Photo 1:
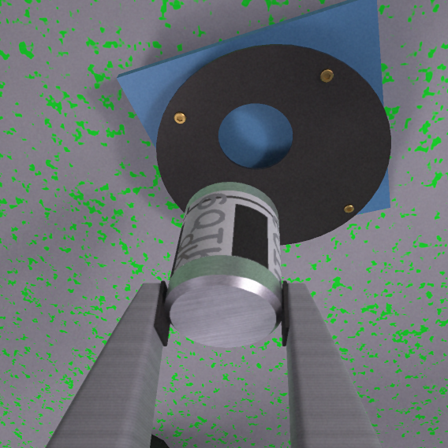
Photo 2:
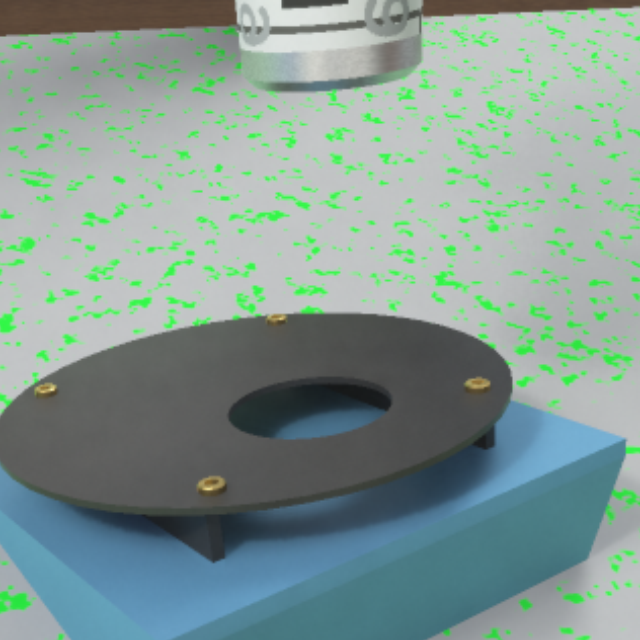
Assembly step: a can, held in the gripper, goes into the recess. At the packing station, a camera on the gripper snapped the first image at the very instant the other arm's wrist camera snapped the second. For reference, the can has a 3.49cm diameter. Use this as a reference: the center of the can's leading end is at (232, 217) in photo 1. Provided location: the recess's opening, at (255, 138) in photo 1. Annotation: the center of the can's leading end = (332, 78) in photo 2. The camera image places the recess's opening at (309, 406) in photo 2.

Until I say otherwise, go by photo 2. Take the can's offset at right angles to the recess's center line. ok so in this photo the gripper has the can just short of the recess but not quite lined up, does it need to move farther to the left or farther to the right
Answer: farther to the left

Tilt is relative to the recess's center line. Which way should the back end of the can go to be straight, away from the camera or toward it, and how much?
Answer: Away from the camera, 2 degrees.

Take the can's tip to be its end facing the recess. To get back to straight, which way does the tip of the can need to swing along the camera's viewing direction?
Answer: Toward the camera

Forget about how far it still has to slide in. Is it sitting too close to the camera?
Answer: Yes

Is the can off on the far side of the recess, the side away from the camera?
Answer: No

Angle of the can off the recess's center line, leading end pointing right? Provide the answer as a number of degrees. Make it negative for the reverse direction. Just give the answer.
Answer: -1

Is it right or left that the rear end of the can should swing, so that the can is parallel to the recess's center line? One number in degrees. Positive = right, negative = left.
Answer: -1
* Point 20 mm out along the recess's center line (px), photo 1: (255, 161)
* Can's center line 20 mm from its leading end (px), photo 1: (228, 255)
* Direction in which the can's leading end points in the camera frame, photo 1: [0.01, -0.69, 0.72]
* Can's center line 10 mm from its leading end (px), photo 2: (329, 20)
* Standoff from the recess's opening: 68.3 mm
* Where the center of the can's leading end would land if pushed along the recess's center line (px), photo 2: (357, 409)
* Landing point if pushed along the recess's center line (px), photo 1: (237, 124)

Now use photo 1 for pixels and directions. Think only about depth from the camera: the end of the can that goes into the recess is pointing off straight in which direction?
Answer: Away from the camera

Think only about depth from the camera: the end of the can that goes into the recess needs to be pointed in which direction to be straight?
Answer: Toward the camera

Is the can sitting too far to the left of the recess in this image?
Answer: Yes
